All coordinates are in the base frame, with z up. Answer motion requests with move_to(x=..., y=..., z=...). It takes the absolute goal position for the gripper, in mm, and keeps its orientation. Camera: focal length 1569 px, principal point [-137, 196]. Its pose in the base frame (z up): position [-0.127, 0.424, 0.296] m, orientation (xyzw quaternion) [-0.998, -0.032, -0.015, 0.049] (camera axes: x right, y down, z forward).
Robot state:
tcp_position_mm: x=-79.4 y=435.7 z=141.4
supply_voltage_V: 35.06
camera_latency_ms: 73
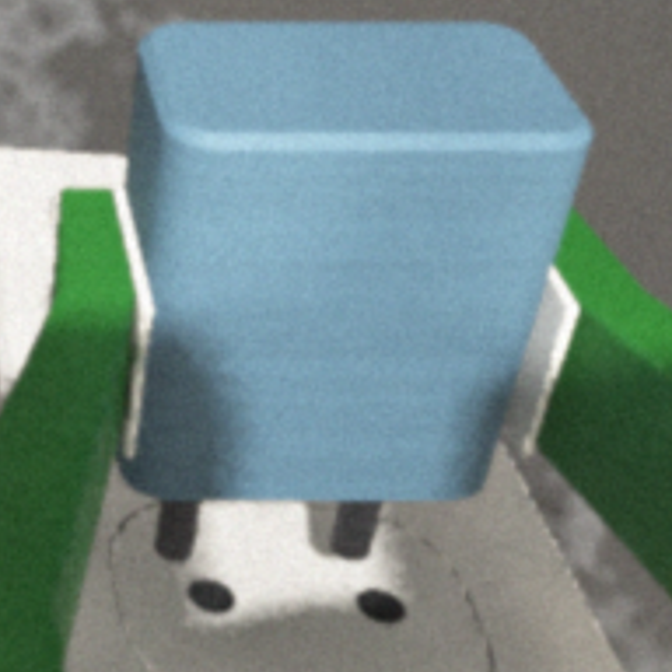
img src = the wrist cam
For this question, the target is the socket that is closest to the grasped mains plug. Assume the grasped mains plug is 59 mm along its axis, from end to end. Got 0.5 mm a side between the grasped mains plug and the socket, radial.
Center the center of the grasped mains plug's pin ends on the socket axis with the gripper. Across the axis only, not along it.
move_to(x=-73.8, y=436.0, z=141.0)
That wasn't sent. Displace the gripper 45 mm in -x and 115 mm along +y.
move_to(x=-124.4, y=550.7, z=141.4)
